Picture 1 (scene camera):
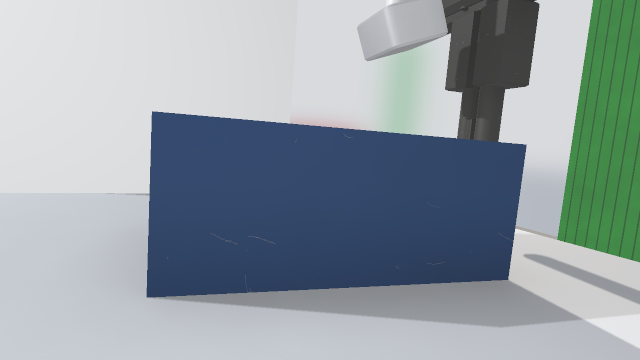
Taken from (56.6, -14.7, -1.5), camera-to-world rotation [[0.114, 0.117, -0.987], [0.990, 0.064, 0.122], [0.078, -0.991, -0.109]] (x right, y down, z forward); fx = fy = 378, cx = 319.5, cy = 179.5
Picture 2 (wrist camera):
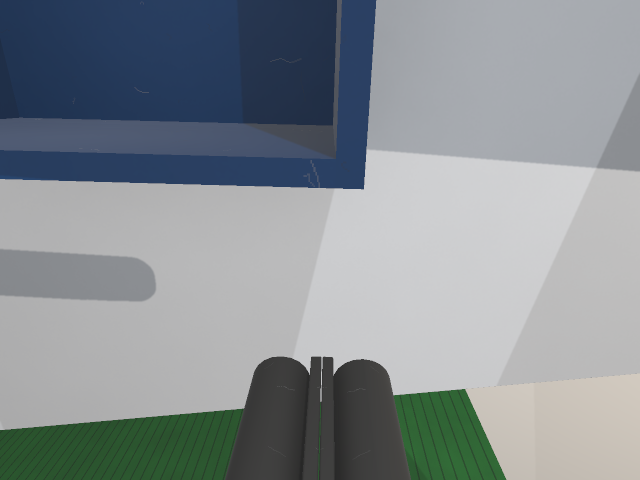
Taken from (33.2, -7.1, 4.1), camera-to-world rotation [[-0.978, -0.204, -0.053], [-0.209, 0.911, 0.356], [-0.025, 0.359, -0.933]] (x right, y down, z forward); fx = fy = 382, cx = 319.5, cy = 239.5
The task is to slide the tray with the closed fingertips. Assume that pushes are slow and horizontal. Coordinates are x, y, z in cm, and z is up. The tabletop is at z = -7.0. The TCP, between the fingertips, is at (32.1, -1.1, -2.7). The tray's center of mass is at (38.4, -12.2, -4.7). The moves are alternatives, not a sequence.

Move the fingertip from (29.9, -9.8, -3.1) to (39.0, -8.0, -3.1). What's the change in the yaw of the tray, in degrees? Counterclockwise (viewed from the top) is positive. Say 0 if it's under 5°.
-38

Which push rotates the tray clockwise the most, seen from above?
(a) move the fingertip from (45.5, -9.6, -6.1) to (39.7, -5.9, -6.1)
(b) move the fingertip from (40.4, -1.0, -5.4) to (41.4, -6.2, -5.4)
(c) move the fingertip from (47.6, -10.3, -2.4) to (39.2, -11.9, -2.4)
(b)

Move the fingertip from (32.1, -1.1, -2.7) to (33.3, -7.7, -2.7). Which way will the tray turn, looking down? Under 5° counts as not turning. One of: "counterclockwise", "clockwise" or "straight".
counterclockwise

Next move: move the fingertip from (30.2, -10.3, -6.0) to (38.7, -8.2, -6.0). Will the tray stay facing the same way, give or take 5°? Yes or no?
No

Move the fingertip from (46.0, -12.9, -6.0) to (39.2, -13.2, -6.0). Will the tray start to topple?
No.

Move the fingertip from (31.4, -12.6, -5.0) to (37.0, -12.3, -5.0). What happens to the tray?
It slides along with almost no turn.

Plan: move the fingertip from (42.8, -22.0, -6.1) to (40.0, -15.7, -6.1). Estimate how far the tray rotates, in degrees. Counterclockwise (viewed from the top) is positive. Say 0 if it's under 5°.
0

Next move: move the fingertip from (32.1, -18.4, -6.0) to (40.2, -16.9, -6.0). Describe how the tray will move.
It slides, and turns counterclockwise by about 40° (seen from above).

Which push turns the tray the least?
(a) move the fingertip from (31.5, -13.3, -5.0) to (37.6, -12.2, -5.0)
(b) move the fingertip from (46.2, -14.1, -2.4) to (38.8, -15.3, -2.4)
(a)
